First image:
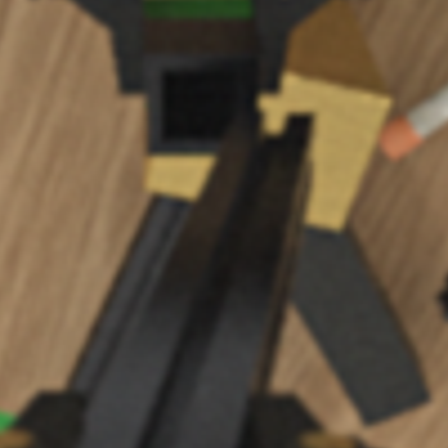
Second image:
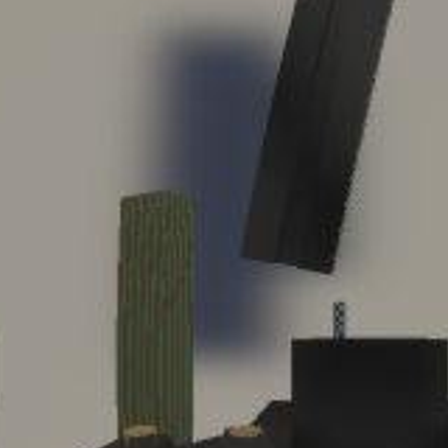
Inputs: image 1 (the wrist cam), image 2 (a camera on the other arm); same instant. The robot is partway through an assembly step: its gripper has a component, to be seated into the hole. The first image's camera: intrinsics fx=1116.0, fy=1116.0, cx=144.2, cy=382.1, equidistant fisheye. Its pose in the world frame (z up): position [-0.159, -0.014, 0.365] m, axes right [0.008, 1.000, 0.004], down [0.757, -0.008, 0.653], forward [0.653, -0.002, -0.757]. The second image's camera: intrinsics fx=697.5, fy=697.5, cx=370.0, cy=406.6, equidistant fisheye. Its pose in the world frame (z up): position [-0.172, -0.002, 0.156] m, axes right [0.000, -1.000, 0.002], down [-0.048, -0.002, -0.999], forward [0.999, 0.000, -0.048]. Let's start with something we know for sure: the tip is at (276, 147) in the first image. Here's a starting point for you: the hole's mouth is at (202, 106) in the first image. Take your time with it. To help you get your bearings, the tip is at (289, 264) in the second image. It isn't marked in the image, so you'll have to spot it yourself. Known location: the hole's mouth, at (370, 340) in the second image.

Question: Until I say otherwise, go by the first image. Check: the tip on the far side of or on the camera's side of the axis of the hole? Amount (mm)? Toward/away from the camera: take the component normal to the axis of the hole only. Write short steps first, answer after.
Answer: The first image: tip at (276, 147), hole at (202, 106)
The second image: tip at (289, 264), hole at (370, 340)
Let g be the gap along the axis, d the offset away from the first image's camera, and s the offset to the right in the first image
s ≈ 13.0 mm
In the first image it looks 9.5 mm out along the axis: 0.44 g + 0.9 d - 0.06 s = 9.5
In the second image it looks 13.0 mm out along the axis: 1.0 g - 0.03 d + 0.01 s = 13.0
Solving: g = 13.0 mm, d = 5.1 mm
Answer: Far side, 5.1 mm

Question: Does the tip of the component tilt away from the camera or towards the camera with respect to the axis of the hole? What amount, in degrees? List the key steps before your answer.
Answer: If it were straight, the component would be seen about 29° from end-on
It's seen about 18° from end-on
Its back end leans 29 - 18 = 11° towards the camera, so its tip points away from the camera
Answer: Away, 11 degrees

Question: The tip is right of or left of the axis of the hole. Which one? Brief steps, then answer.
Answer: Tip at (276, 147), hole at (202, 106)
Gap along the axis ≈ 13.1 mm
Pushed straight in, it lands at (269, 117)
Its miss has a component of 63.8 px right
Scale that way ≈ 4.92 px/mm
Offset = 63.8 / 4.92 = 13.0 mm
Answer: Right

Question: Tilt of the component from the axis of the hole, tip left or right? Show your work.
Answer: Tip at (276, 147)
50 mm back along its center line: (244, 244)
If it were straight, that would be at (308, 297)
The difference has a component of 55.0 px left
At about 6.43 px/mm, that's 55.0 / 6.43 = 8.6 mm
Its back end leans asin(8.6 / 50) = 10° that way, so its tip points right
Answer: Right
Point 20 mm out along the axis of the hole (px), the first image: (208, 152)
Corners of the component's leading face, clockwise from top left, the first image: (238, 108), (316, 112), (313, 186), (237, 181)
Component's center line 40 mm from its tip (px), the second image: (338, 39)
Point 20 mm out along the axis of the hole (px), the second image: (370, 220)
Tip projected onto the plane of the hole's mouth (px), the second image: (289, 341)
